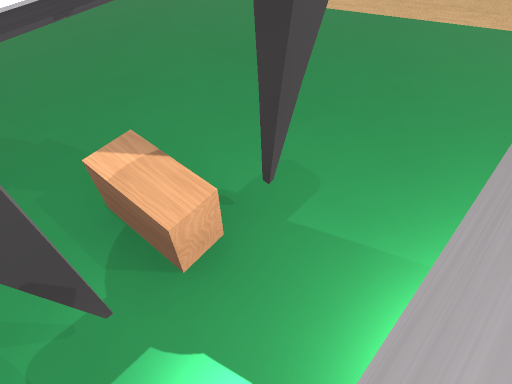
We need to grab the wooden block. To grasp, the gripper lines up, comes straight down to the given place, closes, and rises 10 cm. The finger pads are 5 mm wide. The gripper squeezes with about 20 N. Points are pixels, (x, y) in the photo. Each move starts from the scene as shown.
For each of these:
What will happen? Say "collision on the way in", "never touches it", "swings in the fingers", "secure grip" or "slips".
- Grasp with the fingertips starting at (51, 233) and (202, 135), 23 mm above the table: secure grip
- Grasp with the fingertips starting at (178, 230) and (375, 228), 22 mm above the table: collision on the way in
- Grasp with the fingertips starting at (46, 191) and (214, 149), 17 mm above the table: slips
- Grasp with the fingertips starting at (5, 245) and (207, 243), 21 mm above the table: slips
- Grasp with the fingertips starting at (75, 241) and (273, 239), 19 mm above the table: slips
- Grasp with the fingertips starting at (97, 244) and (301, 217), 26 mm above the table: slips
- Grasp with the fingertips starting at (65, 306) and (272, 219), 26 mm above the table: never touches it
